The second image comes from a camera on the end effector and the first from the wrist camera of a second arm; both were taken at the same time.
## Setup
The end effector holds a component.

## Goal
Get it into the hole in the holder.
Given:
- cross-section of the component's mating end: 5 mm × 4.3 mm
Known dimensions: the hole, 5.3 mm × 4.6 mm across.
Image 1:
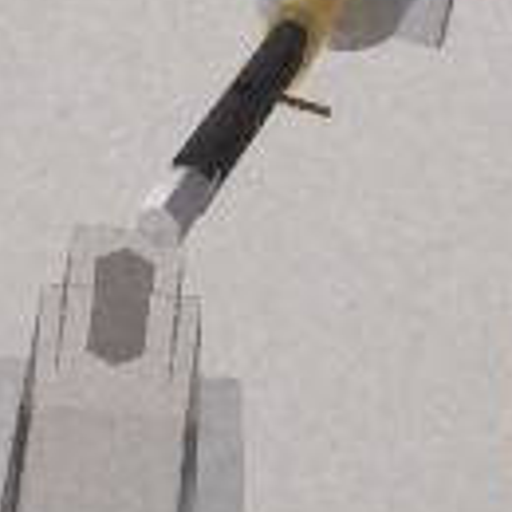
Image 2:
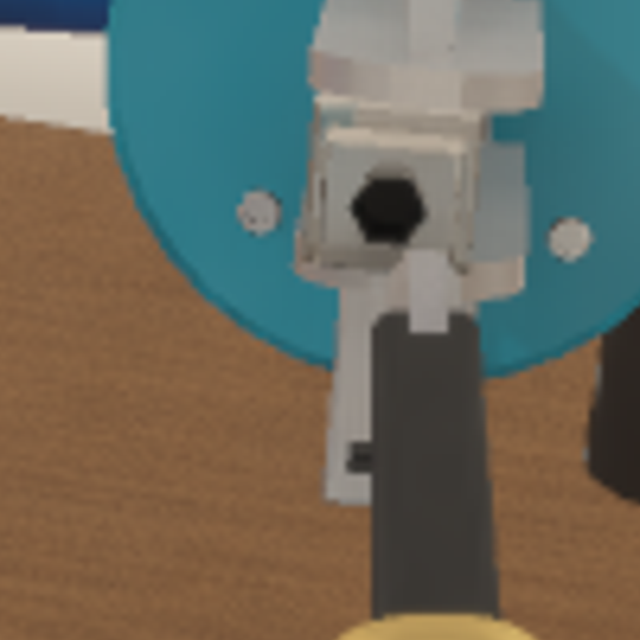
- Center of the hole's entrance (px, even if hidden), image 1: x=124, y=275
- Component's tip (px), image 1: x=158, y=228
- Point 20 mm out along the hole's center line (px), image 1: x=138, y=143
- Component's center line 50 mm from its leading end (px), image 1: x=304, y=23
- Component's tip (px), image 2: x=423, y=276
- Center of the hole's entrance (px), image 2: x=388, y=210
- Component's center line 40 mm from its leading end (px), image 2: x=436, y=631
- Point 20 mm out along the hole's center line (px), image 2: x=380, y=258
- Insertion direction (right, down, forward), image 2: [-0.10, -0.12, 0.99]
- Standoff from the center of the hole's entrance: 0.0110 m
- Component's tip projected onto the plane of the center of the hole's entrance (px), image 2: x=425, y=249
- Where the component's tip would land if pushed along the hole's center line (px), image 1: x=152, y=305
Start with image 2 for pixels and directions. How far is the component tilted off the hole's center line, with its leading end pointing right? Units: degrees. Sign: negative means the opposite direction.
-2
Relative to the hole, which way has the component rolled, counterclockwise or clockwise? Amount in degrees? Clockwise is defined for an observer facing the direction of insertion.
Counterclockwise, 2°
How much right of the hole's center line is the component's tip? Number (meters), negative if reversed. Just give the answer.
0.0027
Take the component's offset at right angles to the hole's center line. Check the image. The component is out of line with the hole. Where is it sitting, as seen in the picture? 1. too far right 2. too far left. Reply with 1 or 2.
1
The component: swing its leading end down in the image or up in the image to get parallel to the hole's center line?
Down
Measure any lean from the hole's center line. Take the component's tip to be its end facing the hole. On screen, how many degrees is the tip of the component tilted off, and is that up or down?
19°, up
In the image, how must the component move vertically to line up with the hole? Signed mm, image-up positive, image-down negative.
+2.9 mm
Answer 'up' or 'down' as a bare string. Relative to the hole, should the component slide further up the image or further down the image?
up
